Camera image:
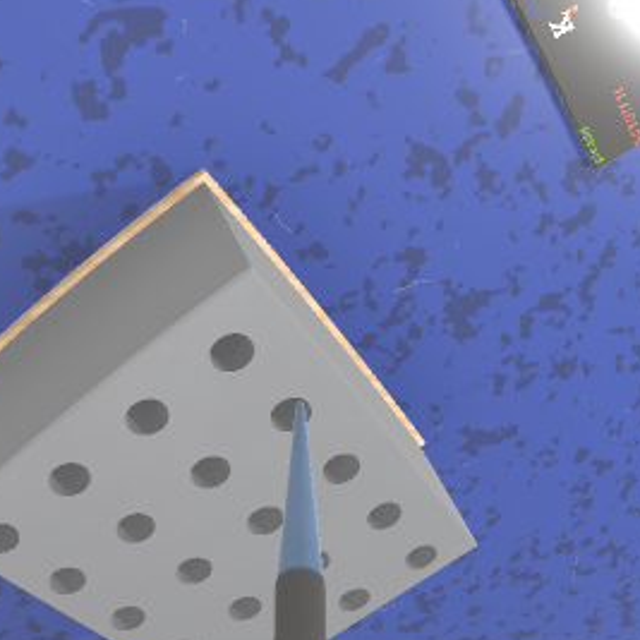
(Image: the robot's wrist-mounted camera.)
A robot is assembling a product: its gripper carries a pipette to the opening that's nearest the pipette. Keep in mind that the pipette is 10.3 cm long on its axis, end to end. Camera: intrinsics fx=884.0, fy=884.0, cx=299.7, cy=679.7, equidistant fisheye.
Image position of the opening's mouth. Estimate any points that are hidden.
(232, 353)
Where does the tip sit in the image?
(300, 403)
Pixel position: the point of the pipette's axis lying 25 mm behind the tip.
(300, 478)
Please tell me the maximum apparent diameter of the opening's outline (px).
46
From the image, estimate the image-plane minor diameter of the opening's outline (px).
37
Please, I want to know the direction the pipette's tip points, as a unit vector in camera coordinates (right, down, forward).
[0.00, -0.82, 0.57]
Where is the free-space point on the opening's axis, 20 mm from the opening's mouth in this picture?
(251, 397)
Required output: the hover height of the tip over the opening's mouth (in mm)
31.5
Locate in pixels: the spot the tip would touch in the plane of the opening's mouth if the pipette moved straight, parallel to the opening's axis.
(264, 331)
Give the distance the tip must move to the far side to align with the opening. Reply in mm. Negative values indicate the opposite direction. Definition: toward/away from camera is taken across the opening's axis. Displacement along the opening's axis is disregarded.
1.9
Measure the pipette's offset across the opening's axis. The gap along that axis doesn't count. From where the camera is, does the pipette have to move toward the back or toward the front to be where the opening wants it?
back
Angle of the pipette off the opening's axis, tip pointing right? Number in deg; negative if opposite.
15
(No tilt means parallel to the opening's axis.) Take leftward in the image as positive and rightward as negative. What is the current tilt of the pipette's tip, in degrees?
-15°
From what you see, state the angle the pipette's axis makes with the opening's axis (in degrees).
16
